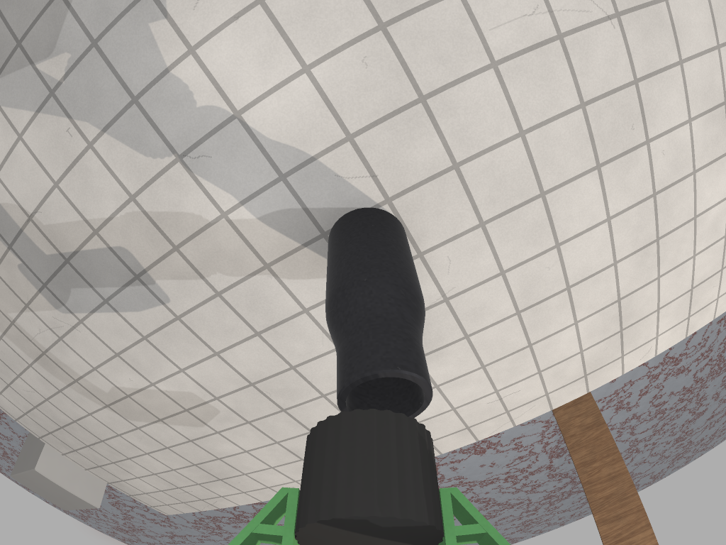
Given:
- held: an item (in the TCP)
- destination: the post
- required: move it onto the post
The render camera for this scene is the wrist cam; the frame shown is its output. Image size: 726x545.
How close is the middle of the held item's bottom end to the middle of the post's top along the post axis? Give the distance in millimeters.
15 mm

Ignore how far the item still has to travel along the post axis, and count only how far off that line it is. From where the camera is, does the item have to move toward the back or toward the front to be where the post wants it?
back

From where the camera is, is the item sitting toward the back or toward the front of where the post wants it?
front

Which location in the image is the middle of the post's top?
(385, 401)

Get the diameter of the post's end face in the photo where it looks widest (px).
92

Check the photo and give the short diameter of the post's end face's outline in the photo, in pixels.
53

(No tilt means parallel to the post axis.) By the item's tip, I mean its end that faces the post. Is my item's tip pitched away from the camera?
Yes.

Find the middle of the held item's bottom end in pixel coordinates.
(369, 446)

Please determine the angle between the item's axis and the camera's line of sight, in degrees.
57

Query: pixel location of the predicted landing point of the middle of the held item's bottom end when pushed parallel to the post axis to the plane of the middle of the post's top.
(366, 398)

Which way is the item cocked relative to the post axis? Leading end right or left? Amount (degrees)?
3° right

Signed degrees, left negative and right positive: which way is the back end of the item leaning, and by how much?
-3°

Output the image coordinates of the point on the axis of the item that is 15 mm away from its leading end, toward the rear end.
(369, 500)
